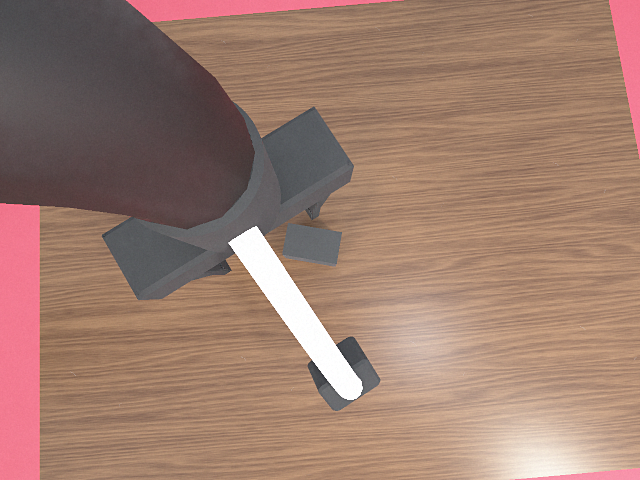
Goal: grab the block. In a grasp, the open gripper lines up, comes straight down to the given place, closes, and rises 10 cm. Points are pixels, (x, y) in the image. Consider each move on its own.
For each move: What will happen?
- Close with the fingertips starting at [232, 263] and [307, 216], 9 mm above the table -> A finger catches its edge, and pushes it aside.
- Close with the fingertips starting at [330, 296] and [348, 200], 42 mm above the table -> The fingers miss it, and close on air.
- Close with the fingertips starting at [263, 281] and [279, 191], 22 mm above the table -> The fingers miss it, and close on air.
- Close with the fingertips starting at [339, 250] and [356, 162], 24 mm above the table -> A finger hits the block on the way in.
